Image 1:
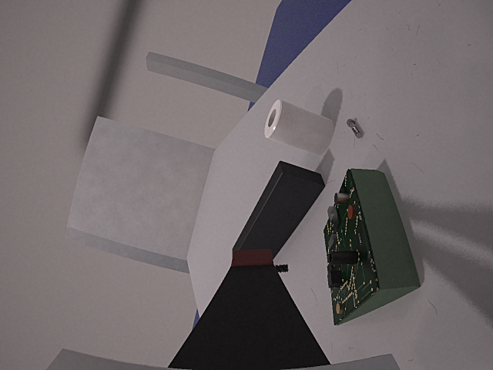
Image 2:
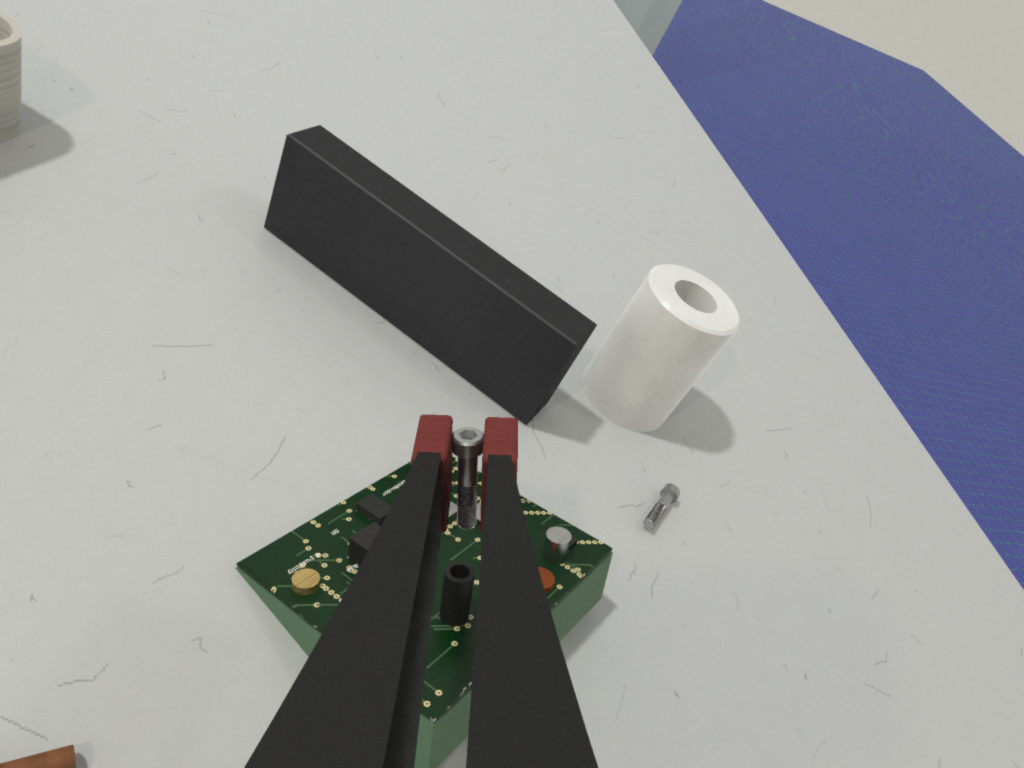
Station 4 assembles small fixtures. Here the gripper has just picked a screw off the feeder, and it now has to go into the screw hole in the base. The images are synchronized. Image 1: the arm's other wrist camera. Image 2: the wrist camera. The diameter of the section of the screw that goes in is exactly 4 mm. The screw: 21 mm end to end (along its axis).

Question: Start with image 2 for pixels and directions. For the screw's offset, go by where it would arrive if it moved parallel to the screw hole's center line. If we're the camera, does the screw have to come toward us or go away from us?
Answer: away from us
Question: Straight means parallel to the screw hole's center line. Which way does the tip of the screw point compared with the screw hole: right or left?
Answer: Right
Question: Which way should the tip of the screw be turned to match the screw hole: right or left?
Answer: Left
